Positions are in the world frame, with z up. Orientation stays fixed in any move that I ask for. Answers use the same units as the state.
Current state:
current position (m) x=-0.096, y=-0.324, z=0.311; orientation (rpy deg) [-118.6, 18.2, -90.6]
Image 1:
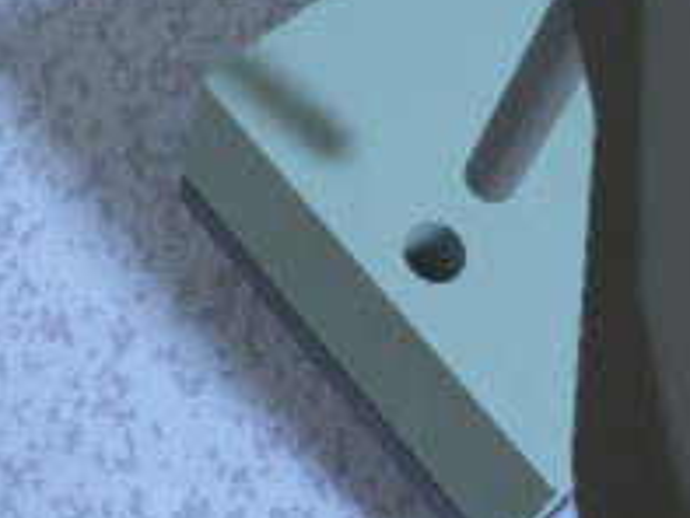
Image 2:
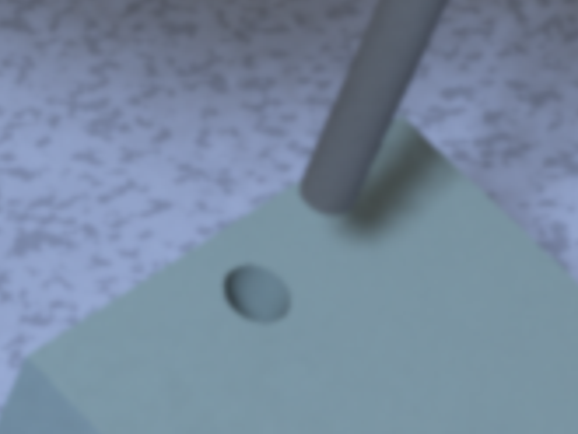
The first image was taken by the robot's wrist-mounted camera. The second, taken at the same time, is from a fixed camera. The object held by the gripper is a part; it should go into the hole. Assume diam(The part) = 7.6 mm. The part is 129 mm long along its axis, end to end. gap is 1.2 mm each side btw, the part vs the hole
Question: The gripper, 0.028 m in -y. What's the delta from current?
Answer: x=0.000, y=-0.028, z=0.000
